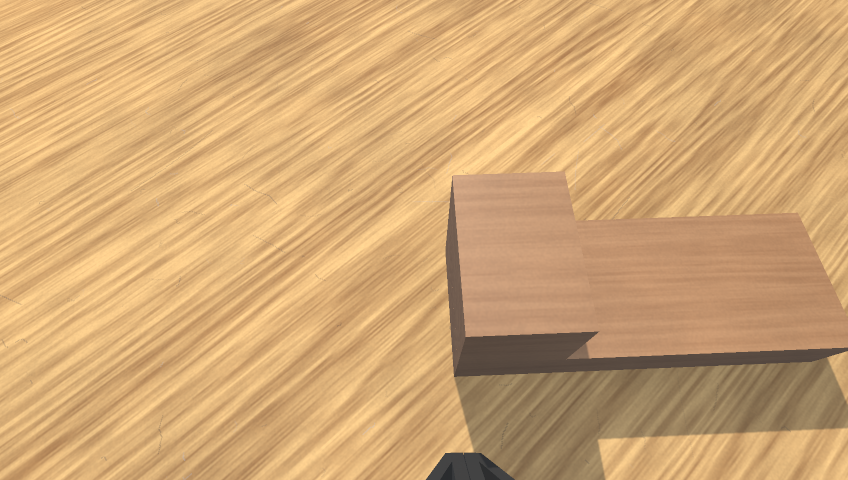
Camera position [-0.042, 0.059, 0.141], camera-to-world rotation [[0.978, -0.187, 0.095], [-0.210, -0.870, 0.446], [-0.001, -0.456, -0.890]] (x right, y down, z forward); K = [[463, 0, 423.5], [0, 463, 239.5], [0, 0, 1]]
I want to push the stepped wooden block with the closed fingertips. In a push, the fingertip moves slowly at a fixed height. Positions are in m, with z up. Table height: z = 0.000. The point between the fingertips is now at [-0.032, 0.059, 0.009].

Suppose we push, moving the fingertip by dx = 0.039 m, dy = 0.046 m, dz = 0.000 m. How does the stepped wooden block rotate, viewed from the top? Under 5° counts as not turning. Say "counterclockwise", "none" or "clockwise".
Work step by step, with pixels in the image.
The push goes from [463, 466] to [548, 275].
In the image, it goes mostly up.
The center of mass is at [599, 287]. Projected to the push's height, it's at [592, 294].
The push's line passes left of the center of mass.
Pushing up, left of the center of mass, turns it clockwise.
Answer: clockwise
